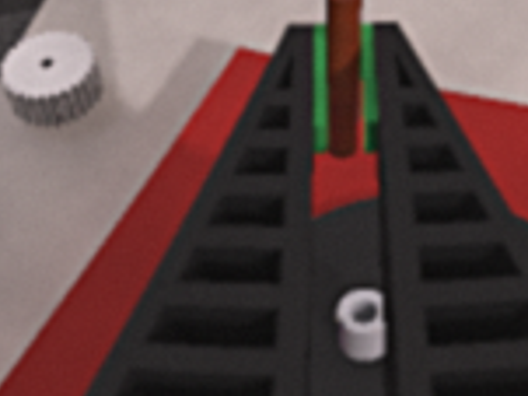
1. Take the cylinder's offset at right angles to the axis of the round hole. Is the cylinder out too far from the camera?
No
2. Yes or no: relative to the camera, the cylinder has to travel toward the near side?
No
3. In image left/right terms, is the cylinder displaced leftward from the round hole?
Yes
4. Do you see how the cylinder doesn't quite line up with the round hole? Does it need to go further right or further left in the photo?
It needs to go further right.
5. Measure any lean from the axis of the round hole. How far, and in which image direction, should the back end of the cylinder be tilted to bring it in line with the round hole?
3° to the left
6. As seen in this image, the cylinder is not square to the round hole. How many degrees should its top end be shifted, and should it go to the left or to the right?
3 degrees, to the left
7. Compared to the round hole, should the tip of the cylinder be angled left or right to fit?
Right.
